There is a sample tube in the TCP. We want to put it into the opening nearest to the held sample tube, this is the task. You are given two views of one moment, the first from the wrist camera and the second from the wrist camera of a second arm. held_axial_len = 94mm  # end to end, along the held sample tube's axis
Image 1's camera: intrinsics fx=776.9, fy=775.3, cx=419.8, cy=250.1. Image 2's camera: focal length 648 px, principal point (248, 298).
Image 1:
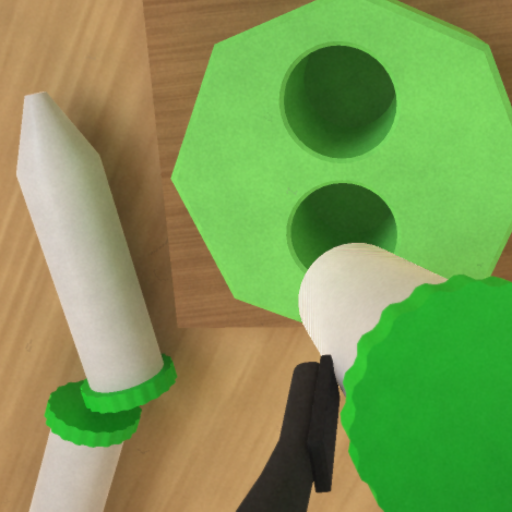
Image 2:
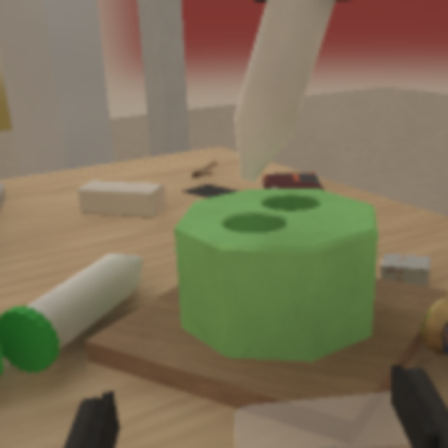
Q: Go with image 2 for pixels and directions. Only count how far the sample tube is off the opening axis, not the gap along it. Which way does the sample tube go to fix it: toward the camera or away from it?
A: Away from the camera, 5 mm.
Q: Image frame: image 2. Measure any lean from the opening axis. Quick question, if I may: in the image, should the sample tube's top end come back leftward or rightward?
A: It should come back 18.1° leftward.
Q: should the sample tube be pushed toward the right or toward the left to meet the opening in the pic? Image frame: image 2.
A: toward the right
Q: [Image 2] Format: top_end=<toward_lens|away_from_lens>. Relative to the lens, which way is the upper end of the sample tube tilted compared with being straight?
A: top_end=away_from_lens
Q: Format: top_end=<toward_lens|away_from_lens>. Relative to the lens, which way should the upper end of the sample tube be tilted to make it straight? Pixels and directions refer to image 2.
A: top_end=toward_lens
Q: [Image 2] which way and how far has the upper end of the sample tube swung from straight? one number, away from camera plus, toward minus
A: +4.5°
